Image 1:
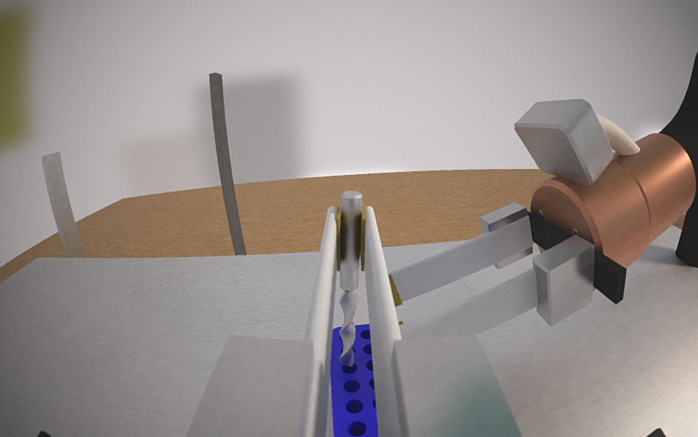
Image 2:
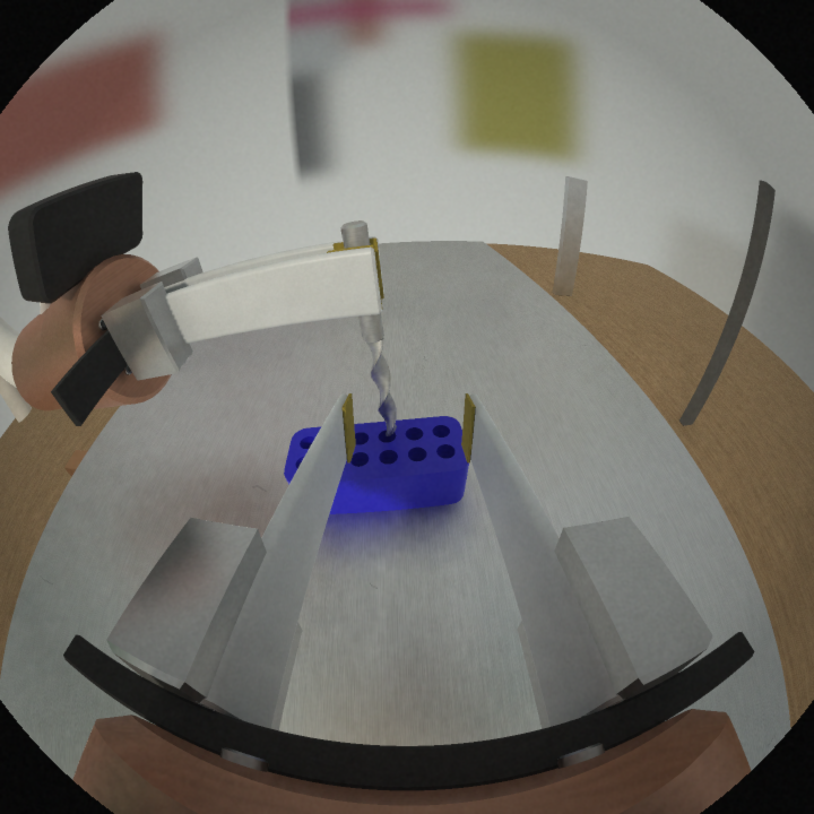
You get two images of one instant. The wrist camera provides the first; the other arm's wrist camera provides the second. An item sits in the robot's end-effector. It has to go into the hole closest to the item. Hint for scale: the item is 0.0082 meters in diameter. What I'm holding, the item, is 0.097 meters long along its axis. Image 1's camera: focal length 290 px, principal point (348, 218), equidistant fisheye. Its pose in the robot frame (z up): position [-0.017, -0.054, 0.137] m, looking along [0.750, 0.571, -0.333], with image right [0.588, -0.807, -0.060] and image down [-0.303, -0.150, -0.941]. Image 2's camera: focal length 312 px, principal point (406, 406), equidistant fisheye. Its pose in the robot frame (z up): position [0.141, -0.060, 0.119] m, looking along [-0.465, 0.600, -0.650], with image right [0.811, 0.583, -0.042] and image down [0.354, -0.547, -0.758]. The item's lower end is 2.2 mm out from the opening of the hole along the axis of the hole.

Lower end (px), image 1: (346, 362)
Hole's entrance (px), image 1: (349, 368)
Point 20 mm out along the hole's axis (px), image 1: (347, 343)
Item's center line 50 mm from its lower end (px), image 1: (348, 292)
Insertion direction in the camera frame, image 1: [0.06, 0.94, 0.33]
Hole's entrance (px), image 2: (387, 436)
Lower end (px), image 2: (391, 430)
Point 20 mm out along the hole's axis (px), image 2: (383, 404)
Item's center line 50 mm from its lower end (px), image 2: (374, 345)
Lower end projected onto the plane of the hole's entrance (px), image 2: (391, 433)
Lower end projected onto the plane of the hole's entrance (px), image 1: (346, 365)
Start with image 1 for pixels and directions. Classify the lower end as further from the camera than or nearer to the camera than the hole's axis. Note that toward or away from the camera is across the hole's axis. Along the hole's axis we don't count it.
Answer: Further
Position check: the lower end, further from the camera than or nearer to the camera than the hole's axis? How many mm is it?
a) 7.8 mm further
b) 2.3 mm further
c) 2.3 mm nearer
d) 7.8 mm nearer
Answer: b
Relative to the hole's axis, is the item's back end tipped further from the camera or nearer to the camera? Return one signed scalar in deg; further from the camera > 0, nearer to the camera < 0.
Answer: -3
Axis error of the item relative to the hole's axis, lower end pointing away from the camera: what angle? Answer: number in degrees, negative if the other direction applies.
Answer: 3
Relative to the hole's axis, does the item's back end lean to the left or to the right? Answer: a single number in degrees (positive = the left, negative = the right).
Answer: -5
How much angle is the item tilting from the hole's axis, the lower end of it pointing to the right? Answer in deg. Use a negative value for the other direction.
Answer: -5
